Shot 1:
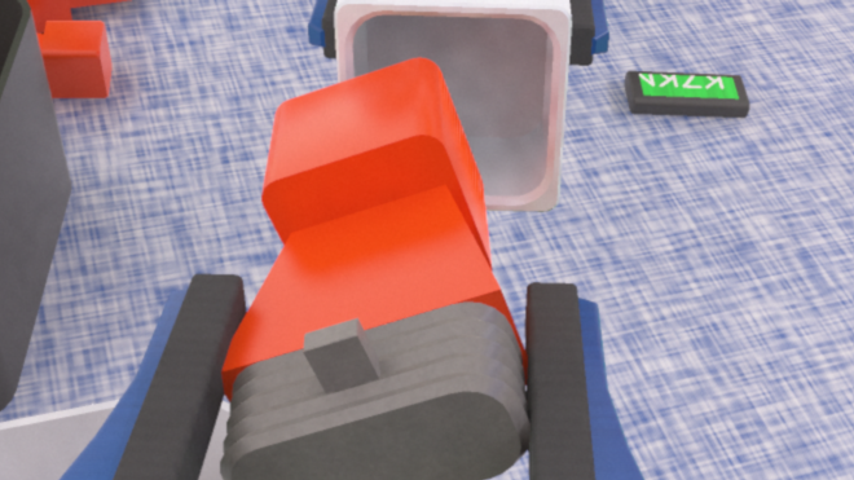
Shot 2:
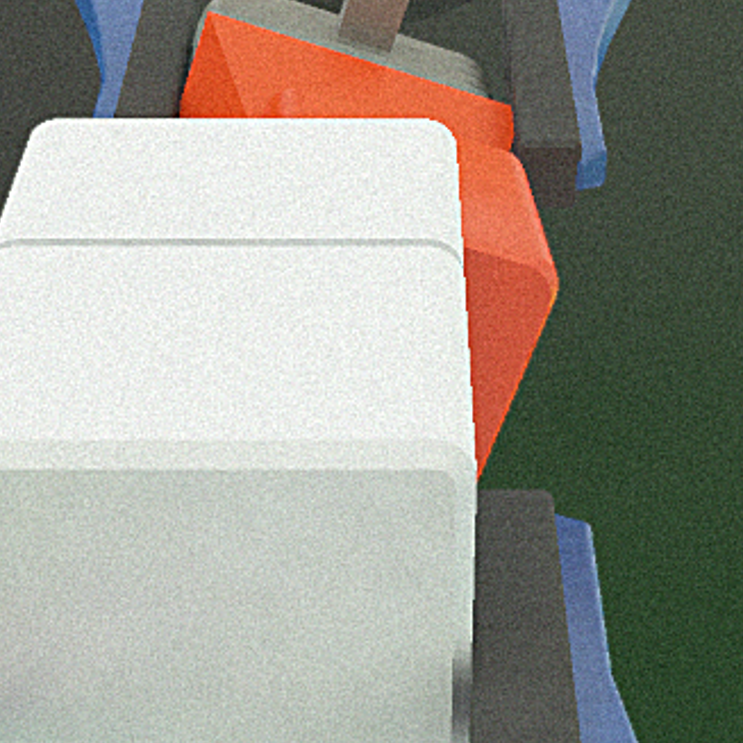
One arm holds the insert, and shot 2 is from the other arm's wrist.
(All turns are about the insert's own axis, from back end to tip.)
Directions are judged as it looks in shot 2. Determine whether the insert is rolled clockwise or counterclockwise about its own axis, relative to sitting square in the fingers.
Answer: Clockwise
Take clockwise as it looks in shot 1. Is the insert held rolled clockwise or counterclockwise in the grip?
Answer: Counterclockwise
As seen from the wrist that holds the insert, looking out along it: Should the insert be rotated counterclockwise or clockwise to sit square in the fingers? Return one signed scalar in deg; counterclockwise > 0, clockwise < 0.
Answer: -19.3
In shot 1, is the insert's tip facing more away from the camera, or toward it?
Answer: Away
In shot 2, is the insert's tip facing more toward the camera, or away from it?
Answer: Toward
